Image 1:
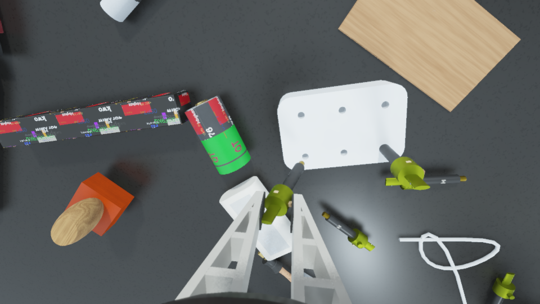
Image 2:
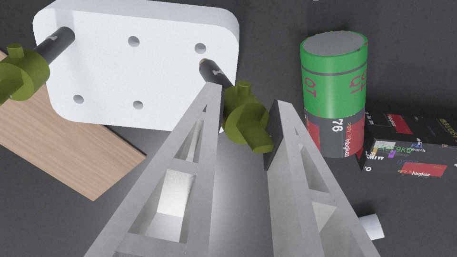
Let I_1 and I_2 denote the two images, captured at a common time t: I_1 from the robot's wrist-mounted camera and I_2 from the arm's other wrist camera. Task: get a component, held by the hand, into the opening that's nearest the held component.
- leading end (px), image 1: (301, 163)
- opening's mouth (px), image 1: (305, 156)
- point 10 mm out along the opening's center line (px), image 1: (306, 162)
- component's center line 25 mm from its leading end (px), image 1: (288, 185)
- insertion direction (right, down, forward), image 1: [0.08, -0.37, 0.92]
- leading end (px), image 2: (204, 63)
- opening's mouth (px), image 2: (200, 48)
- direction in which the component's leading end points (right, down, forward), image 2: [-0.31, -0.52, 0.80]
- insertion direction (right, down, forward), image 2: [0.04, -0.58, 0.81]
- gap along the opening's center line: 11.5 mm
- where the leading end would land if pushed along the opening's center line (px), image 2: (207, 50)
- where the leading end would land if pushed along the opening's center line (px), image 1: (301, 156)
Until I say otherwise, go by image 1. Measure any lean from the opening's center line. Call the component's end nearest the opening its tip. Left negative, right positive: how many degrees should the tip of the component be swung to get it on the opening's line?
-20°
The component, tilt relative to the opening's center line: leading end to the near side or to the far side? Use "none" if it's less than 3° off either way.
near side
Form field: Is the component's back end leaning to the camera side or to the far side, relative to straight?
The back end leans 5° to the far side.
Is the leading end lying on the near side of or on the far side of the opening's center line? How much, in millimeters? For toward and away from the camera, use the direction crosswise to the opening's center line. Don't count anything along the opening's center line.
0.6 mm to the near side
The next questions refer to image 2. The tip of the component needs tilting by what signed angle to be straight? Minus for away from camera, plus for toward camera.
+8°
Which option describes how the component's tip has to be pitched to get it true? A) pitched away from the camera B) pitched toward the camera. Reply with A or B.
B
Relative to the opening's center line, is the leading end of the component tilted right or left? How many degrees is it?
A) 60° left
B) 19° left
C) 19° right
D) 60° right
B
